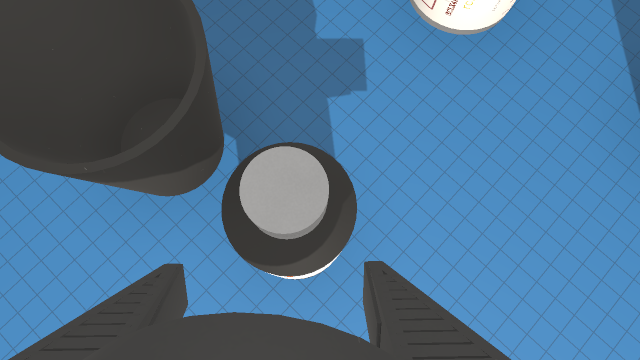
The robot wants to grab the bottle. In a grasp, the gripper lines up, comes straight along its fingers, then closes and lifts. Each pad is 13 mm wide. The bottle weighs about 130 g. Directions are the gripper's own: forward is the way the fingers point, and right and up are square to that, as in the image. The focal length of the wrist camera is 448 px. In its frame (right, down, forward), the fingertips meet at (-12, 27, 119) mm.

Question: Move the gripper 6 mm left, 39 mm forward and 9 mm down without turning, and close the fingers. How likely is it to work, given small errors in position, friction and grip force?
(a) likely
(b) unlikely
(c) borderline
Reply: b

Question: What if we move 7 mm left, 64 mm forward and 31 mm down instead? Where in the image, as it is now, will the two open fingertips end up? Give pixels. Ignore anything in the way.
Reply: (217, 259) and (328, 257)

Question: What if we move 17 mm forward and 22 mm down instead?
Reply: (207, 312) and (355, 309)
